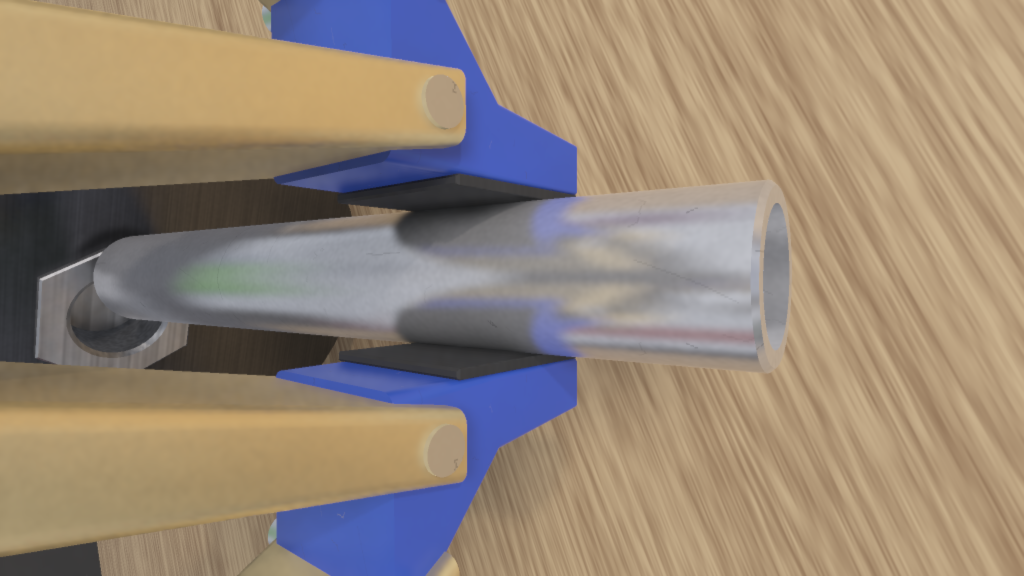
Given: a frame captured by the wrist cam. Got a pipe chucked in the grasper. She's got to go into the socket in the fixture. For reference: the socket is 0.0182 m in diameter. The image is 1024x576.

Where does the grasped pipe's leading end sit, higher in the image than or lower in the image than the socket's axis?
higher
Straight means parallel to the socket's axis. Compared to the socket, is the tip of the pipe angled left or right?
Left.
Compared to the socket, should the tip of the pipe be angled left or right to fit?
Right.
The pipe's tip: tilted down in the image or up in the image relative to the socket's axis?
down
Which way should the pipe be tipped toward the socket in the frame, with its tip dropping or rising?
rising
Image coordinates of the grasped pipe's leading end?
(140, 277)
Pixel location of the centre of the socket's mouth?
(121, 315)
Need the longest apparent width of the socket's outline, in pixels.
96 px
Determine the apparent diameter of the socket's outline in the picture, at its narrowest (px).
75 px
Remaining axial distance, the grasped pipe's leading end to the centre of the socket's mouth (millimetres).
5 mm
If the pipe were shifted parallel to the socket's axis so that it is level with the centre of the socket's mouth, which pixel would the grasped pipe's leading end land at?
(133, 271)
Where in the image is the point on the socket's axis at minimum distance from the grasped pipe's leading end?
(128, 323)
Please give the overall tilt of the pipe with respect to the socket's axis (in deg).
18 degrees
